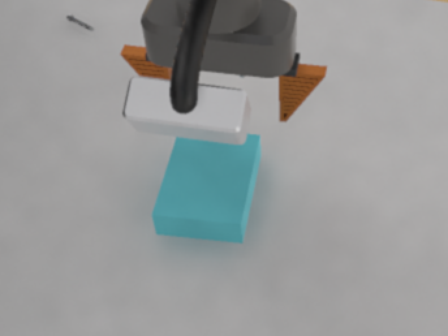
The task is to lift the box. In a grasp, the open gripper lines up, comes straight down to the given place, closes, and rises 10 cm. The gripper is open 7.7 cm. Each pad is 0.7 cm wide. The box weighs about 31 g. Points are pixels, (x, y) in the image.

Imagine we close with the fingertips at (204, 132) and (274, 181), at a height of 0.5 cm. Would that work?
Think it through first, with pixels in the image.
Way in: clear.
The fingers overlap it by 1.8 cm from their tips.
They meet a corner or a slope.
That's too steep for friction to hold.
Answer: No.
